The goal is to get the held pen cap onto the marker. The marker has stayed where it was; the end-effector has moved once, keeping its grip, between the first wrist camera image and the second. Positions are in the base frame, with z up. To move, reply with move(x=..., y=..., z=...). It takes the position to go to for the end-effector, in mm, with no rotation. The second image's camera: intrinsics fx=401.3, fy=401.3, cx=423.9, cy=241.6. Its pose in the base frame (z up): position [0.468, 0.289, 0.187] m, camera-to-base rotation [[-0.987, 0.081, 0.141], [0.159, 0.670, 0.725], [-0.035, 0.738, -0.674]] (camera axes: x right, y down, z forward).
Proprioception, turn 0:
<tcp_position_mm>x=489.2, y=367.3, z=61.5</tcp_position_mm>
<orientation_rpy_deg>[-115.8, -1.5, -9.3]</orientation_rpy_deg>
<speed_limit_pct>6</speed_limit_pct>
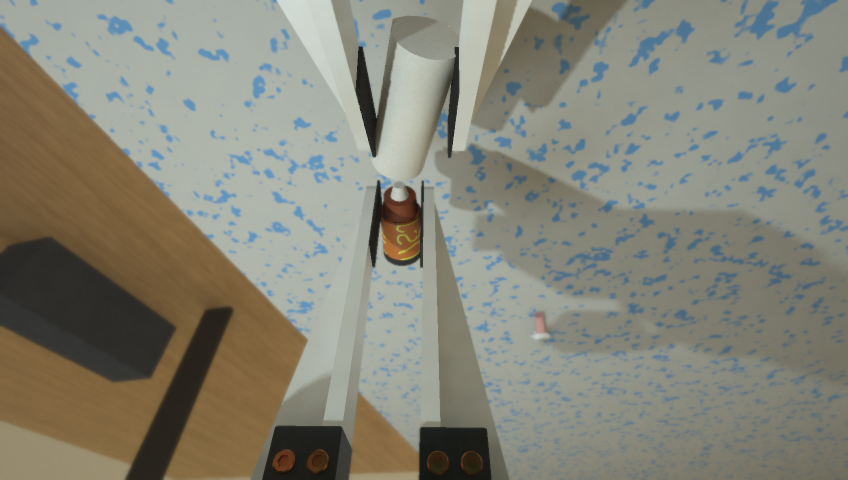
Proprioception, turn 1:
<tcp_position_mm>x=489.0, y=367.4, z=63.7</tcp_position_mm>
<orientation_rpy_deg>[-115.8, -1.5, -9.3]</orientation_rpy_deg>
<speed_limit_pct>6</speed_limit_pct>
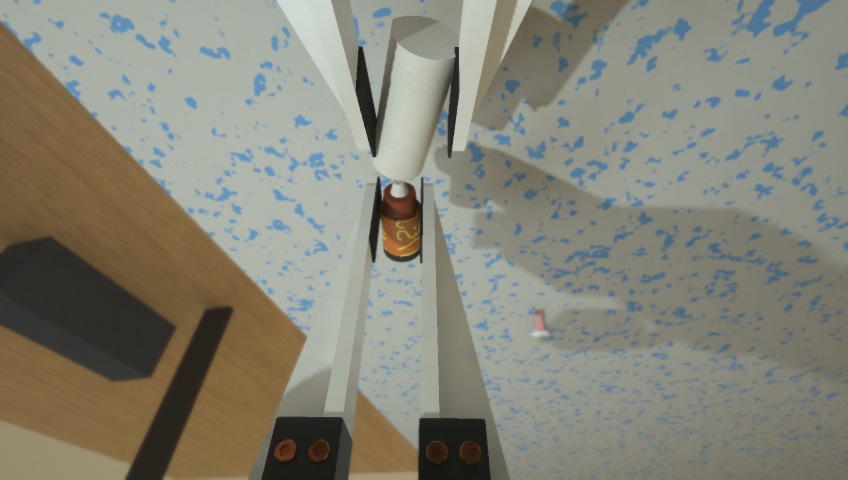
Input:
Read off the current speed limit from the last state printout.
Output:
6%
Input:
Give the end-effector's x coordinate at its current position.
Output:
489.0 mm
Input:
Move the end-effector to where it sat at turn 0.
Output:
move(x=489.2, y=367.3, z=61.5)
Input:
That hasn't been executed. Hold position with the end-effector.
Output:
move(x=489.0, y=367.4, z=63.7)
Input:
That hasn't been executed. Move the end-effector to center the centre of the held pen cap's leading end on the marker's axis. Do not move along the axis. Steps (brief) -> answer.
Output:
Now at x=489.0, y=367.4, z=63.7
Move by x=0.3, y=0.0, z=-3.5
x: 489.0 + 0.3 = 489.3
y: 367.4 + 0.0 = 367.4
z: 63.7 - 3.5 = 60.2
=> move(x=489.3, y=367.4, z=60.2)
